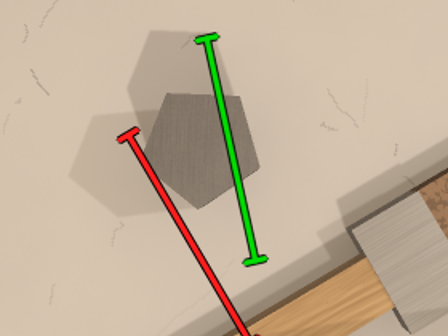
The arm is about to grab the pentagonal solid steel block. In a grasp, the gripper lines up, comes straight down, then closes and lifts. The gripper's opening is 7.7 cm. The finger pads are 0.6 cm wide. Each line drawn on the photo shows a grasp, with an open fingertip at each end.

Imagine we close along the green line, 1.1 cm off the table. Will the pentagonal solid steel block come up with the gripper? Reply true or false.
true
